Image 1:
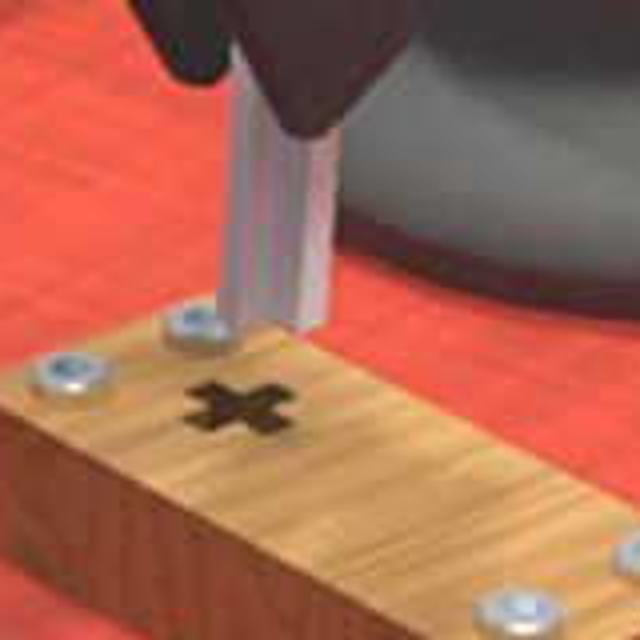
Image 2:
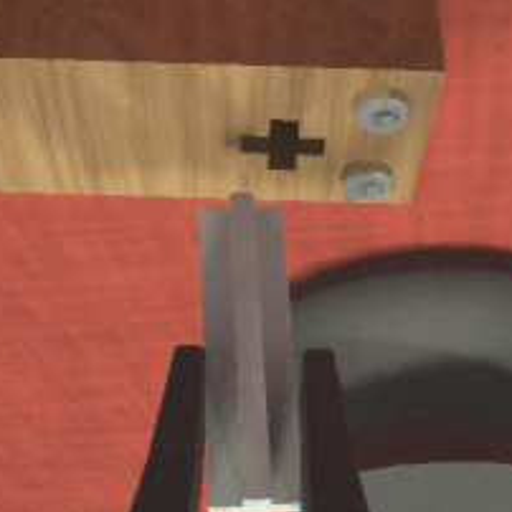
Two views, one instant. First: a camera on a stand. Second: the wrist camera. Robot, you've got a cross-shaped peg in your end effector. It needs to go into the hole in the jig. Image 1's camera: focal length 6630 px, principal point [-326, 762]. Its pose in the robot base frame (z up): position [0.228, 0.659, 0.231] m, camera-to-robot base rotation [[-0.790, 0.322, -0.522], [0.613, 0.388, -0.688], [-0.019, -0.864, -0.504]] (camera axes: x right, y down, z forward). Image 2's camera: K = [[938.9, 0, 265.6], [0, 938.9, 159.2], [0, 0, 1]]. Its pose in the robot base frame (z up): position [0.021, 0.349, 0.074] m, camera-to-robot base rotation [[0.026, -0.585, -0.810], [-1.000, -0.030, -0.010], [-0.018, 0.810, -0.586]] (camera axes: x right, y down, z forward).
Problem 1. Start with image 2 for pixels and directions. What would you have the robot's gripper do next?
Swing the cross-shaped peg's back end 5° left and 7° towards the camera, pivoting on its tip. Move the cross-shaped peg 4 mm right and 1 mm away from the camera. Then guide it straight in.
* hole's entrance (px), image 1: [239, 407]
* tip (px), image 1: [270, 318]
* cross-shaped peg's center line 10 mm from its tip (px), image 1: [279, 183]
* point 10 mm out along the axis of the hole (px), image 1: [242, 282]
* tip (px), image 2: [240, 209]
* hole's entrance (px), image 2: [283, 145]
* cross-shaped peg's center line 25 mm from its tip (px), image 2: [254, 461]
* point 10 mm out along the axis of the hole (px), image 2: [282, 223]
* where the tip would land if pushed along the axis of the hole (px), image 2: [243, 137]
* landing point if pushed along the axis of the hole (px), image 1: [267, 434]
